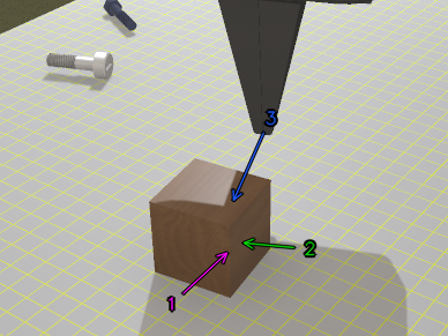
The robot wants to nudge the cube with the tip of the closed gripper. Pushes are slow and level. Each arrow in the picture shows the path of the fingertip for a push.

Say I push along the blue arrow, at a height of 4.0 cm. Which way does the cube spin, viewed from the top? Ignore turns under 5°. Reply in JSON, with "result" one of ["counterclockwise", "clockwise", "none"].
{"result": "clockwise"}
